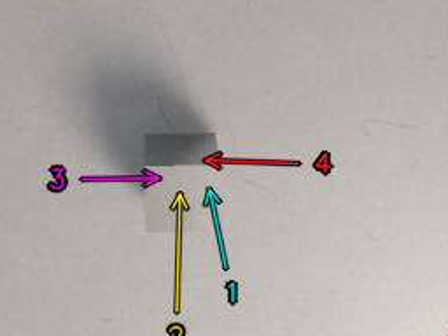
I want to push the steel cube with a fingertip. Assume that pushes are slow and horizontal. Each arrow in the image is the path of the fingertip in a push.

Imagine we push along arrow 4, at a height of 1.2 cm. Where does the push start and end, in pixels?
From (298, 163) to (205, 160)

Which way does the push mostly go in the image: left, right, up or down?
left

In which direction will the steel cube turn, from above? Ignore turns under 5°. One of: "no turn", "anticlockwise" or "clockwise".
anticlockwise
